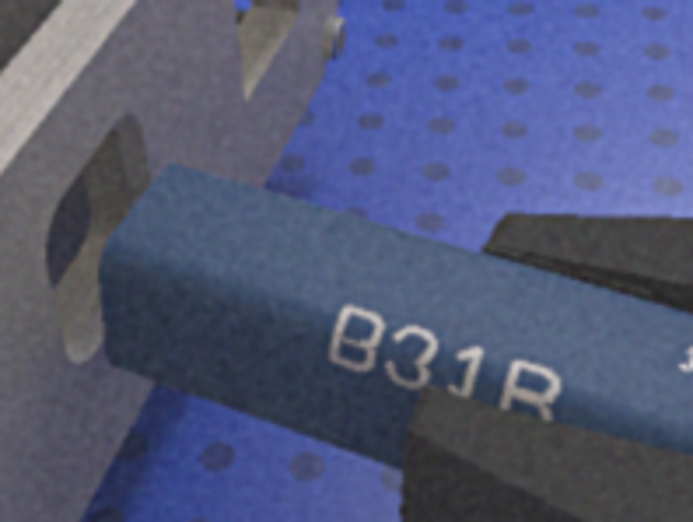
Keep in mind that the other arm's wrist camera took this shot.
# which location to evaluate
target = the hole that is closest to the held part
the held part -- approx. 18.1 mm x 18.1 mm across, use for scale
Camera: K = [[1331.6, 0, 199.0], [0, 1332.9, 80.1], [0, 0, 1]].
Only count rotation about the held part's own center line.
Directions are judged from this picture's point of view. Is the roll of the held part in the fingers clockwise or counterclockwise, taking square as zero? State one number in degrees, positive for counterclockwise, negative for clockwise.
-3
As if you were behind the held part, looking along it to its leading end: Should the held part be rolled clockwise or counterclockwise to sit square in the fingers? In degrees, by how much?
Counterclockwise, 3 degrees
